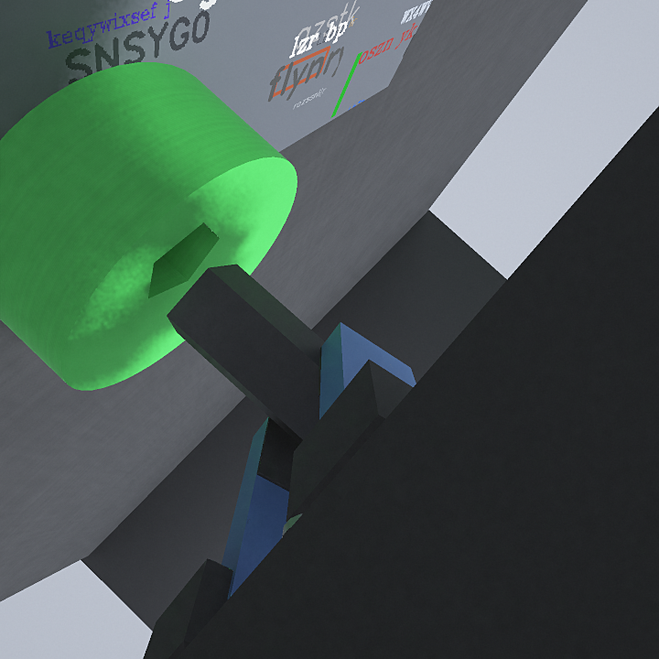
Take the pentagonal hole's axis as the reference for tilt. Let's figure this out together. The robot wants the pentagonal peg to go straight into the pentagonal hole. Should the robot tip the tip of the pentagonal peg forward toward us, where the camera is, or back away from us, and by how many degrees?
Forward toward us, 2 degrees.
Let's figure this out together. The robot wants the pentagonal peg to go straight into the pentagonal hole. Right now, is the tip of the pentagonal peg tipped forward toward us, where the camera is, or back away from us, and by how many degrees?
Back away from us, 2 degrees.
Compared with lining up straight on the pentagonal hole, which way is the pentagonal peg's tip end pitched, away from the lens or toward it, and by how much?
Away from the lens, 2°
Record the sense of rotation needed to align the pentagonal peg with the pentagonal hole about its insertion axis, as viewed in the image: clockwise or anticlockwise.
clockwise
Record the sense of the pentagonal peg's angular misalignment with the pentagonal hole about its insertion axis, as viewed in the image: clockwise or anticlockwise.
anticlockwise
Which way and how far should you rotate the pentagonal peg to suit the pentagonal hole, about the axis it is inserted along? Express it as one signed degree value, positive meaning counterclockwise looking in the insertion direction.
-21°
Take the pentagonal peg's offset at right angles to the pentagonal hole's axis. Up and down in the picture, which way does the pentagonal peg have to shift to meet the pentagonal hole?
Up
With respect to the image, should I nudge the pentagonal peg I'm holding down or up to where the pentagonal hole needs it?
up
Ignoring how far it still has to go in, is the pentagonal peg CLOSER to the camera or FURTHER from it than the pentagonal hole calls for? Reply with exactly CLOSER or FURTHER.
CLOSER
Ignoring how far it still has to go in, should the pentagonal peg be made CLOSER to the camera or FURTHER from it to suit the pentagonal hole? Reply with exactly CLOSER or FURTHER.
FURTHER
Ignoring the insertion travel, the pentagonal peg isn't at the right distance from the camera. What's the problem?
It's too close to the camera.
